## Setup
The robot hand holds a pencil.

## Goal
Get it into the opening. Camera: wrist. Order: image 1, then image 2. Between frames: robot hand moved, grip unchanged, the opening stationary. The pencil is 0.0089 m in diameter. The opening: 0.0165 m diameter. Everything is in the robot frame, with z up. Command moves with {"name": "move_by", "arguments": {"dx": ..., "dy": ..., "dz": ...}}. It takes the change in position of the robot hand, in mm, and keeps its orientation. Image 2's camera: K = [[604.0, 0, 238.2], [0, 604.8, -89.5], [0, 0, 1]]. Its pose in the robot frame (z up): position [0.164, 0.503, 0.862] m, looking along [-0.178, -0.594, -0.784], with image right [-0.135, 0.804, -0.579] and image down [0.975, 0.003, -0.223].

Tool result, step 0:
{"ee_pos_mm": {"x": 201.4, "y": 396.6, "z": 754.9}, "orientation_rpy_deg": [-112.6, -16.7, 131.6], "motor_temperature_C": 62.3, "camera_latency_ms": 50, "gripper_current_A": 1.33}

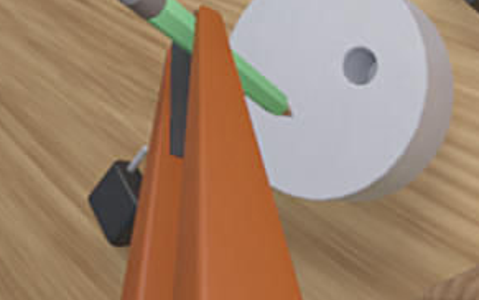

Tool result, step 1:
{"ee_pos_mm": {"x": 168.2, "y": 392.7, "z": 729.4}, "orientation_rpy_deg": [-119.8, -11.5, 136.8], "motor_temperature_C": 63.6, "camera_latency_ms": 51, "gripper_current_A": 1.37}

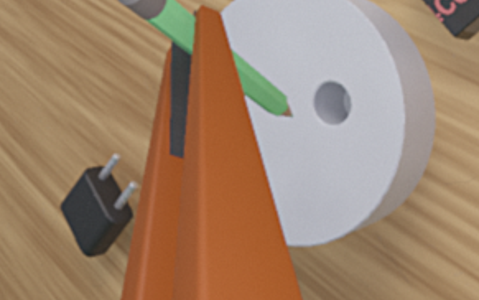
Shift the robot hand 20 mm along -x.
{"name": "move_by", "arguments": {"dx": -20.0, "dy": 0.0, "dz": 0.0}}
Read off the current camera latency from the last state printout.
51 ms
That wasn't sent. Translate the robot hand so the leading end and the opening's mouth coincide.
{"name": "move_by", "arguments": {"dx": -4.8, "dy": 4.0, "dz": -22.3}}
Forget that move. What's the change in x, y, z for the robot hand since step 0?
{"x": -33.2, "y": -3.9, "z": -25.5}
